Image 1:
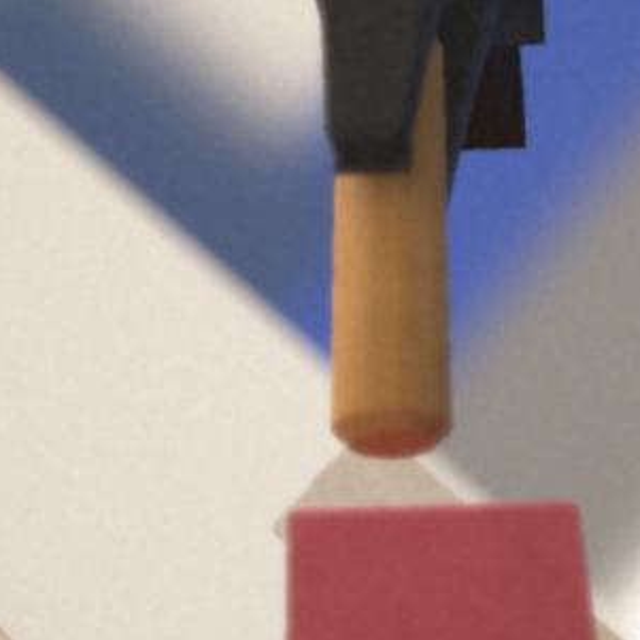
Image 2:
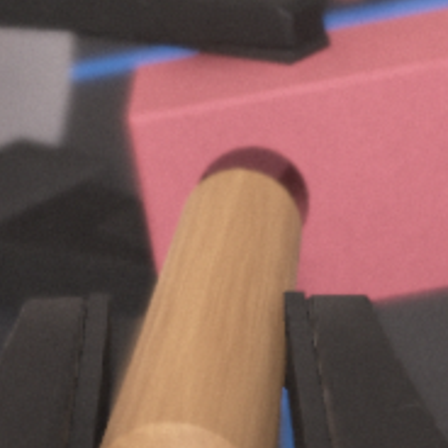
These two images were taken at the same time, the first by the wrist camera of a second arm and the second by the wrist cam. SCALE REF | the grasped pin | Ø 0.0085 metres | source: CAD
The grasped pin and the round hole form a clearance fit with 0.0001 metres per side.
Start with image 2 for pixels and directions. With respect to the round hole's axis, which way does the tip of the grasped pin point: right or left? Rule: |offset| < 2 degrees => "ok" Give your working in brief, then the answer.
Tip at (242, 221)
20 mm back along its center line: (209, 363)
If it were straight, that would be at (256, 346)
The difference has a component of 48.5 px left
At about 17.84 px/mm, that's 48.5 / 17.84 = 2.7 mm
Its tail end leans asin(2.7 / 20) = 8° that way, so its tip points right
Answer: right

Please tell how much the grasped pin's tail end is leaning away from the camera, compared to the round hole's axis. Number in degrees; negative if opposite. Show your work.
If it were straight, the grasped pin would be seen about 20° from end-on
It's seen about 23° from end-on
Its tail end leans 23 - 20 = 3° away from the camera, so its tip points toward the camera
Answer: 3

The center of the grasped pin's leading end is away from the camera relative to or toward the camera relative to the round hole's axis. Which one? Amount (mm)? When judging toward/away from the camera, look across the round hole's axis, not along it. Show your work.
Image 2: tip at (242, 221), round hole at (252, 203)
Image 1: tip at (391, 445), round hole at (415, 550)
Let g be the gap along the axis, d the offset away from image 2's camera, and s the offset to the right in image 2
s ≈ -0.9 mm
In image 2 it looks 1.2 mm out along the axis: 0.32 g + 0.95 d + 0.01 s = 1.2
In image 1 it looks 7.2 mm out along the axis: 0.94 g - 0.35 s = 7.2
Solving: g = 7.3 mm, d = -1.2 mm
Answer: toward, 1.2 mm
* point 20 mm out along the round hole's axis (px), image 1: (402, 298)
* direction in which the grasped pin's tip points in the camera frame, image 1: [0.02, 0.89, -0.45]
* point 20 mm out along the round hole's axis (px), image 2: (267, 312)
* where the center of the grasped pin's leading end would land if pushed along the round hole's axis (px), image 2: (238, 188)
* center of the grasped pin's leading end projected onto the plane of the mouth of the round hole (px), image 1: (396, 547)
